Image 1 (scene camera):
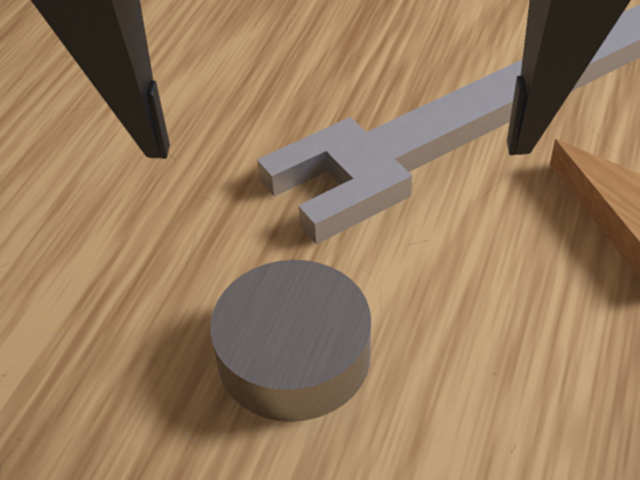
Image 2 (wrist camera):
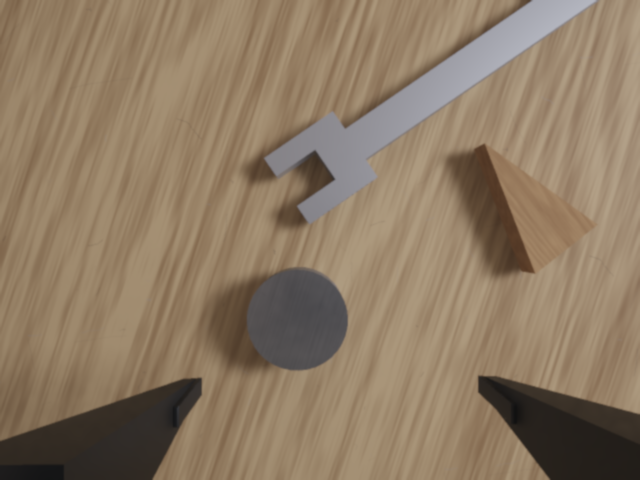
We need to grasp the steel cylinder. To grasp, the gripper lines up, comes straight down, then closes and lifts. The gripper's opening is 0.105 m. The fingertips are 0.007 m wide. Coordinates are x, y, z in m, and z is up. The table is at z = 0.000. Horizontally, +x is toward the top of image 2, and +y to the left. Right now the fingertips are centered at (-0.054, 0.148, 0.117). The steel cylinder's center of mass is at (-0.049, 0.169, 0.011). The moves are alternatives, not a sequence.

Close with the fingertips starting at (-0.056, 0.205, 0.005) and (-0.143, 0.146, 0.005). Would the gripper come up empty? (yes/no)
yes

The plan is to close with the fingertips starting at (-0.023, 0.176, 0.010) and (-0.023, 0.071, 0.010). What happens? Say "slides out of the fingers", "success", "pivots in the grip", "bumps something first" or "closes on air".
bumps something first

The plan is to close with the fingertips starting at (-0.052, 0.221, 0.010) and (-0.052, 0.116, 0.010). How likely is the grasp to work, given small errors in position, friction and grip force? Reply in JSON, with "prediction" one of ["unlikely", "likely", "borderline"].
{"prediction": "likely"}

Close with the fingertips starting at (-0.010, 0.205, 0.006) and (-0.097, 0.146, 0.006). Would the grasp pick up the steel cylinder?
Yes.

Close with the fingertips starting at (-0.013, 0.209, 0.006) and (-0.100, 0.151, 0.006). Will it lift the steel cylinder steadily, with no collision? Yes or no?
Yes

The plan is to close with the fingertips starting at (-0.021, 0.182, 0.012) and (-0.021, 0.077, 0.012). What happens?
A finger hits the steel cylinder on the way in.

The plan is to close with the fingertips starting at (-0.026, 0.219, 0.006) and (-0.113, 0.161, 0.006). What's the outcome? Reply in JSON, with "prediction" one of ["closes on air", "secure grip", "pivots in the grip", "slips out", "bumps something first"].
{"prediction": "slips out"}

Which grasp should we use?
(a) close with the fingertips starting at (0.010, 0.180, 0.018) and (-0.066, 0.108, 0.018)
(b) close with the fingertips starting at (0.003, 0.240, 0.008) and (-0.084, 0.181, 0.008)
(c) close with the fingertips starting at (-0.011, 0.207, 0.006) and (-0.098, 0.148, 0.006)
(c)
